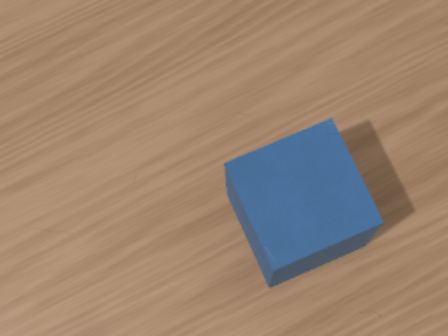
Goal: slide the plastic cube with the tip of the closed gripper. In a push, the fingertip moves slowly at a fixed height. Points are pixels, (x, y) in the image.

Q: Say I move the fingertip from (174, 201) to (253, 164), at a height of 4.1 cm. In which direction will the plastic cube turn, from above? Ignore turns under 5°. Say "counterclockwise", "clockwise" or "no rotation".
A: clockwise
